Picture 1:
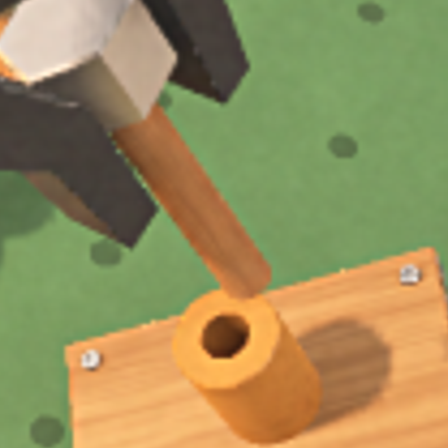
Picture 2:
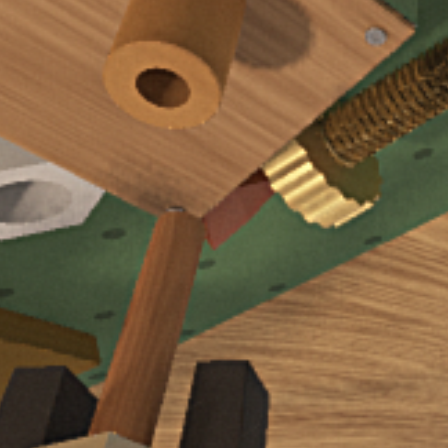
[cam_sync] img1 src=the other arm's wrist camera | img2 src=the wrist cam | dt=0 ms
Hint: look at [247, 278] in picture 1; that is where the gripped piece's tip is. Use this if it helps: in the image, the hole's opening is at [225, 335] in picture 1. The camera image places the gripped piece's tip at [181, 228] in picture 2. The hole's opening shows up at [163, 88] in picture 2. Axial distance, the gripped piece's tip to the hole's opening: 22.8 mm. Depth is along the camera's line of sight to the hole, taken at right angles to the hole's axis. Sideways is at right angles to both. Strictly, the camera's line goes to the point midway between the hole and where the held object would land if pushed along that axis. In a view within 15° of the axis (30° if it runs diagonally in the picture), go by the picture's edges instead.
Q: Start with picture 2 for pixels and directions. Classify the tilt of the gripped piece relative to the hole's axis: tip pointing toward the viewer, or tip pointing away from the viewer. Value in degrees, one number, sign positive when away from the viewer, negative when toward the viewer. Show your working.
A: If it were straight, the gripped piece would be seen about 50° from end-on
It's seen about 43° from end-on
Its tail end leans 50 - 43 = 7° toward the viewer, so its tip points away from the viewer
So: 7
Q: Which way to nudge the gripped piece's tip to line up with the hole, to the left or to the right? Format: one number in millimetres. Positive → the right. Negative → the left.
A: -8.7
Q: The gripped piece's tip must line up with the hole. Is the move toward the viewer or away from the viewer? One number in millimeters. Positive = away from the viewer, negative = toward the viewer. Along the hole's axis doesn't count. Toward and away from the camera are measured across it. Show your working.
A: Picture 2: tip at [181, 228], hole at [163, 88]
Picture 1: tip at [247, 278], hole at [225, 335]
Let g be the gap along the axis, d the offset away from picture 2's camera, and s the offset to the right in picture 2
s ≈ 8.7 mm
In picture 2 it looks 20.9 mm out along the axis: 0.68 g + 0.73 d - 0.03 s = 20.9
In picture 1 it looks 5.0 mm out along the axis: 0.53 g - 0.84 d - 0.07 s = 5.0
Solving: g = 22.8 mm, d = 7.7 mm
So: -7.7
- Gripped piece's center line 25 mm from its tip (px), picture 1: [181, 185]
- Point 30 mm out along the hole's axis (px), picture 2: [121, 217]
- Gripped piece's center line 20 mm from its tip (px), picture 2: [155, 317]
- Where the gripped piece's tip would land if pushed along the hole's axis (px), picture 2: [206, 134]
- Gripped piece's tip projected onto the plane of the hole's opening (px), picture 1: [289, 341]
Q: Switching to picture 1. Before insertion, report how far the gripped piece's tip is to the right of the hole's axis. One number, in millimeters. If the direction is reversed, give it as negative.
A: 8.3
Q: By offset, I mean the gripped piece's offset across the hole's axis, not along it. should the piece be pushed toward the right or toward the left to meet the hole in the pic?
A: toward the left
